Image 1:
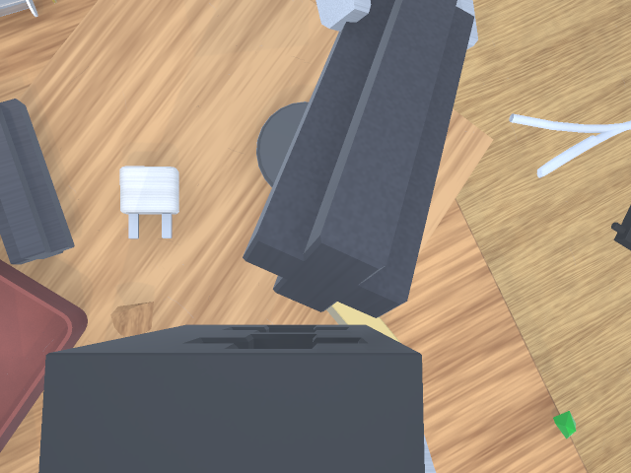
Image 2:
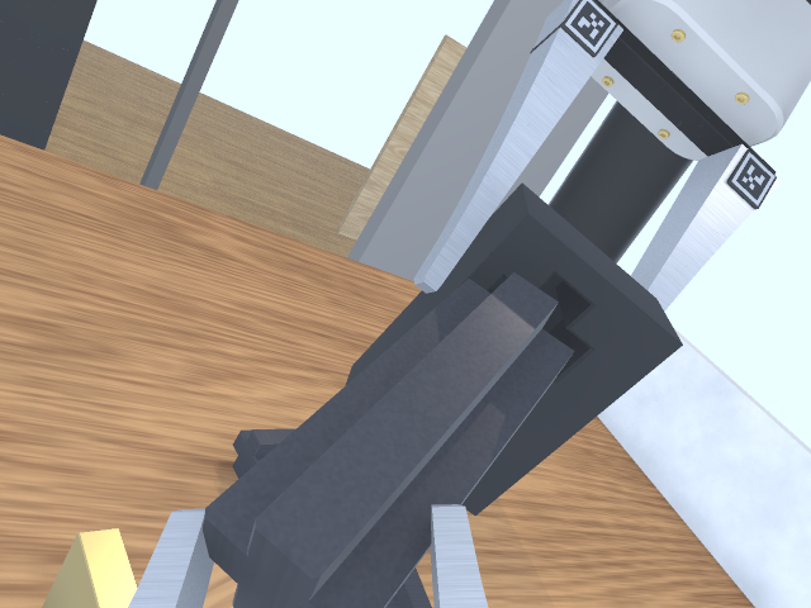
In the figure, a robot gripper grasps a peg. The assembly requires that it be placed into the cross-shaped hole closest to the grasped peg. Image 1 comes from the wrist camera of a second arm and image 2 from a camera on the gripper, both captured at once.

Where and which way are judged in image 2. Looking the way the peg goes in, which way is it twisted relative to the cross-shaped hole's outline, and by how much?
Counterclockwise, 17°

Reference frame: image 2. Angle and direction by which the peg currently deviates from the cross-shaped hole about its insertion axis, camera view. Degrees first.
17° counterclockwise

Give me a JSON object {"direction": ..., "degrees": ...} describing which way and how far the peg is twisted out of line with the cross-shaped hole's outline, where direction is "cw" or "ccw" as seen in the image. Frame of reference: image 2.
{"direction": "ccw", "degrees": 17}

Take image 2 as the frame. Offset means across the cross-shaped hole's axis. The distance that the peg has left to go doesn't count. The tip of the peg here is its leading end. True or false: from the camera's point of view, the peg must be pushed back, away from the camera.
True

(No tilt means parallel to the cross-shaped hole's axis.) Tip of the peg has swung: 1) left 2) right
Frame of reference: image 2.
2

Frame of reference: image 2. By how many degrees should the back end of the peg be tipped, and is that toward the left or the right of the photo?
28°, toward the right.

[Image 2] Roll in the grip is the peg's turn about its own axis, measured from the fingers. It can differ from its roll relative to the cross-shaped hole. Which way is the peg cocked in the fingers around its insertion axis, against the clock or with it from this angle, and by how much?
With the clock, 20°

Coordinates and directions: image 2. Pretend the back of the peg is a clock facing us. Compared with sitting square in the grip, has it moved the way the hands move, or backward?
It has moved the way the hands move, 20°.

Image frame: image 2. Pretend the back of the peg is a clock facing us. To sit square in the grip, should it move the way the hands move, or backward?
It should move backward, 20°.

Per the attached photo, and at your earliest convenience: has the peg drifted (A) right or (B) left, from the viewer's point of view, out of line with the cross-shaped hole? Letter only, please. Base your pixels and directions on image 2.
B

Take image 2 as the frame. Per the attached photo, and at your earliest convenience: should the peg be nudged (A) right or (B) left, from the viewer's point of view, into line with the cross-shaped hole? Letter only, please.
A

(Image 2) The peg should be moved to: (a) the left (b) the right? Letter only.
b
